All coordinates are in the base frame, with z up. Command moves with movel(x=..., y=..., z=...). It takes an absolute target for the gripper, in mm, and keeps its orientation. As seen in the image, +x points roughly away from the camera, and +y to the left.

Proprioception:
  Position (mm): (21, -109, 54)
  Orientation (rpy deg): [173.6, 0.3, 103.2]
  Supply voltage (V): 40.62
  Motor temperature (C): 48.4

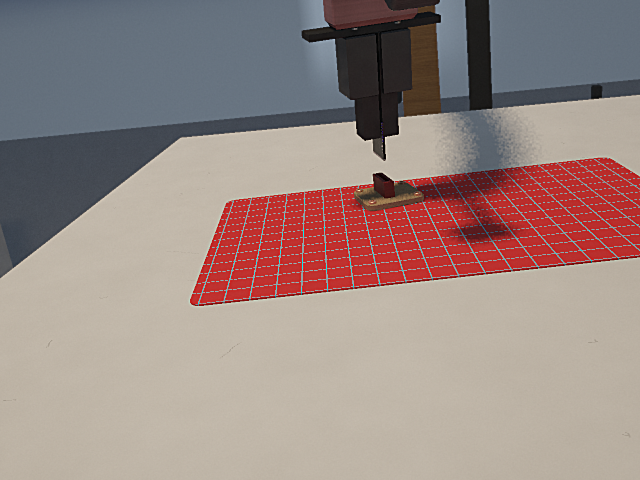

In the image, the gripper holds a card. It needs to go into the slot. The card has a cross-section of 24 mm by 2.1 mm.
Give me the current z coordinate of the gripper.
54
